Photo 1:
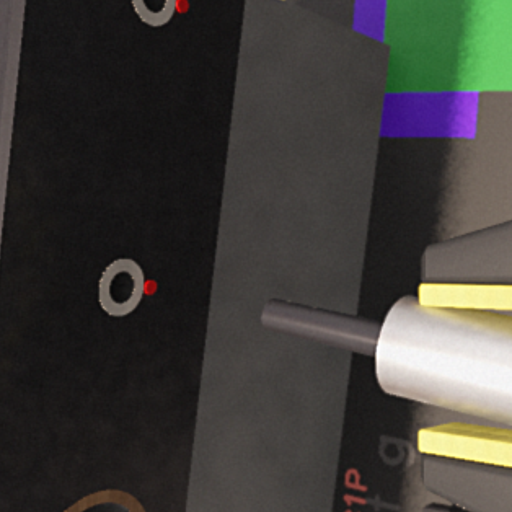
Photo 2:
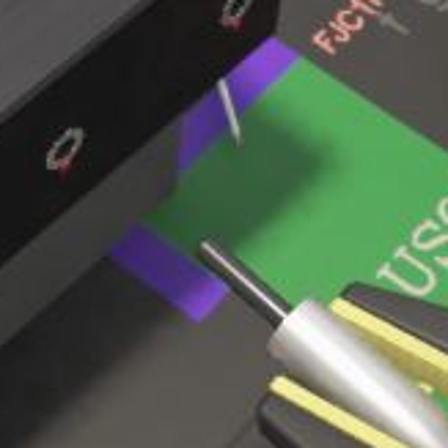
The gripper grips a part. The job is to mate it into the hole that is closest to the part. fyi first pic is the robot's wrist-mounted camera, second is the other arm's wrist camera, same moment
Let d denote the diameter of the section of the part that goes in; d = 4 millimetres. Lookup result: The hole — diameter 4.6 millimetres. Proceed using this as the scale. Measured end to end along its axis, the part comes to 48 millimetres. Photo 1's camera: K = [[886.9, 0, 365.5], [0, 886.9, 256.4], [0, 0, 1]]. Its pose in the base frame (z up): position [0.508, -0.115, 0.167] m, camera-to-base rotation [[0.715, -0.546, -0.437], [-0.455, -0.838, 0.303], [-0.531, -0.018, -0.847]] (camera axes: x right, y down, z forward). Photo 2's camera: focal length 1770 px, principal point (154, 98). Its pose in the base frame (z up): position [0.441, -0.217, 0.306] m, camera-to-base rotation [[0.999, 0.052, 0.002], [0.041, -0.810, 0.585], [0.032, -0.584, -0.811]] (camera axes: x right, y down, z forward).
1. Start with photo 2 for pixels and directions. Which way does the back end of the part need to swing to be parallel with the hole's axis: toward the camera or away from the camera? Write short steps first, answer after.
If it were straight, the part would be seen about 72° from end-on
It's seen about 74° from end-on
Its back end leans 74 - 72 = 2° away from the camera, so its tip points toward the camera
So: Toward
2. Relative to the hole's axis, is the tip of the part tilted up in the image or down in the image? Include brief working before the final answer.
Tip at (201, 244)
30 mm back along its center line: (354, 380)
If it were straight, that would be at (359, 372)
The difference has a component of 9.0 px down in the image
At about 7.11 px/mm, that's 9.0 / 7.11 = 1.3 mm
Its back end leans asin(1.3 / 30) = 2° that way, so its tip points up in the image
So: Up
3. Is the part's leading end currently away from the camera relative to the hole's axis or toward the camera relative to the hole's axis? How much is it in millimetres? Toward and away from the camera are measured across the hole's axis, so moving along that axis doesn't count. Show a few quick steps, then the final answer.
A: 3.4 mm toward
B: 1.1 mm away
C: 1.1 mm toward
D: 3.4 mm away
Photo 2: tip at (201, 244), hole at (64, 148)
Photo 1: tip at (267, 313), hole at (121, 287)
Let g be the gap along the axis, d the offset away from photo 2's camera, and s the offset downward in photo 2
s ≈ -1.8 mm
In photo 2 it looks 24.3 mm out along the axis: 0.92 g + 0.4 d = 24.3
In photo 1 it looks -0.8 mm across the axis (down is positive): -0.58 d + 0.81 s = -0.8
Solving: g = 26.9 mm, d = -1.1 mm
So: C
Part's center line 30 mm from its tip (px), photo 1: (503, 368)
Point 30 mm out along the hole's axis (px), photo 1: (295, 326)
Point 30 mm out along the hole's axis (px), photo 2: (210, 267)
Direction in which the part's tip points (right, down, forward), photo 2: [-0.71, -0.61, 0.34]
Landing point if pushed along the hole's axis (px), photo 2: (70, 137)
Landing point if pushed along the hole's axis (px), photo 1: (112, 279)
